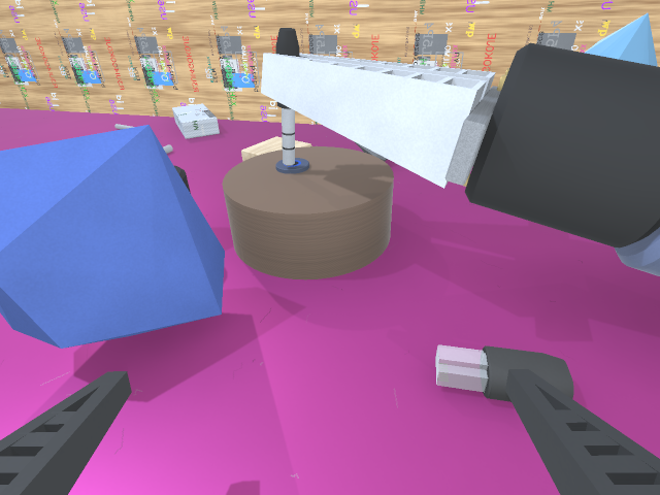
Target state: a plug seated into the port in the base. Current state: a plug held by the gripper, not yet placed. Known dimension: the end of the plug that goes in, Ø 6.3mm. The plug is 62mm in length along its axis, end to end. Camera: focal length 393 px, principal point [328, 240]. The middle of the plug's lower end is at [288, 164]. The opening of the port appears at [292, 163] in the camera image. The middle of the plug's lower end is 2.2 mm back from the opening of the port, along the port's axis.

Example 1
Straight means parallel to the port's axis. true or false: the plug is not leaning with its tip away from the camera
false
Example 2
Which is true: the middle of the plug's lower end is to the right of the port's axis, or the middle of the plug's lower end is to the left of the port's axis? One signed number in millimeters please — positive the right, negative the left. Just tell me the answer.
-2.0
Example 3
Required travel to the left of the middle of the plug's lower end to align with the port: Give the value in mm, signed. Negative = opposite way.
-2.0
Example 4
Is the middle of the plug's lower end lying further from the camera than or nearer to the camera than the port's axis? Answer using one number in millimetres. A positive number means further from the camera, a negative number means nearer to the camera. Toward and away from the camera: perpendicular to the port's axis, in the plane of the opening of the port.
-6.6
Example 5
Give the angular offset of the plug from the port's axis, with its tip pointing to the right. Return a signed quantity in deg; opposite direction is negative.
-4.1
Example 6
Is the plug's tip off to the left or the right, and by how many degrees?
The left, 4.1°
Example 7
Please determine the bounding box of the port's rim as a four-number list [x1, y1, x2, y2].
[286, 161, 298, 165]
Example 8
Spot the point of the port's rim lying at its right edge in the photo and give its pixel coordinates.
[298, 162]
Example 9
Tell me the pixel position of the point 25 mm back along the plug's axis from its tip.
[288, 115]
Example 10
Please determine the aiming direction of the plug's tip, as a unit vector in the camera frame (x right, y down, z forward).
[-0.05, 0.80, 0.60]
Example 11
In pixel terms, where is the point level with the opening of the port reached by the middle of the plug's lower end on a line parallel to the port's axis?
[289, 168]
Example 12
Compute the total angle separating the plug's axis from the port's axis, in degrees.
6.8°
